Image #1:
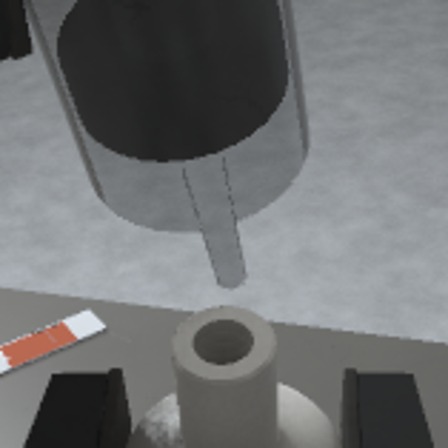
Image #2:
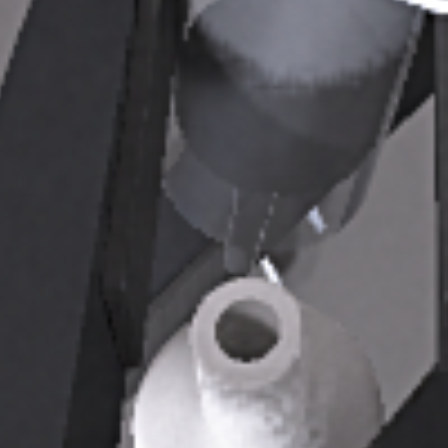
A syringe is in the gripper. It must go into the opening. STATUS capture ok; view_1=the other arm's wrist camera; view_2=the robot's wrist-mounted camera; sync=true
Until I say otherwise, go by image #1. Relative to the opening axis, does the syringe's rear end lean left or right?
left
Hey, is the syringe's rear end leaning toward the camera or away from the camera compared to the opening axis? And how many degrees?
toward, 8°
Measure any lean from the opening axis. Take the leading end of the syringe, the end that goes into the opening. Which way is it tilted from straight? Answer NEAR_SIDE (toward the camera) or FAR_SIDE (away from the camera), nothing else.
FAR_SIDE
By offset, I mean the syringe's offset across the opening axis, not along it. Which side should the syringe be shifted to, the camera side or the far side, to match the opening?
The far side, 1.4 mm.
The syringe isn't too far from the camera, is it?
No, it isn't.
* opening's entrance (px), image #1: [223, 341]
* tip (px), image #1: [231, 276]
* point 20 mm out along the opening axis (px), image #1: [212, 209]
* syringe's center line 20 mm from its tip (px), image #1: [198, 147]
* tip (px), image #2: [239, 261]
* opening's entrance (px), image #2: [247, 329]
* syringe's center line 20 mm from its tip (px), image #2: [265, 154]
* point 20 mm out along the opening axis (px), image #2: [237, 241]
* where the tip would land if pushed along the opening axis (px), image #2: [245, 311]
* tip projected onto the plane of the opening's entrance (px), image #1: [236, 350]
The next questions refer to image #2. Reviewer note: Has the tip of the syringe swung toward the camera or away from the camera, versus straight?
The tip has swung 2° toward the camera.
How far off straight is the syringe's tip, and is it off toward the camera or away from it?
2°, toward the camera
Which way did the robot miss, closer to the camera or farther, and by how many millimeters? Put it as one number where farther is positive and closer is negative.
+2.0 mm
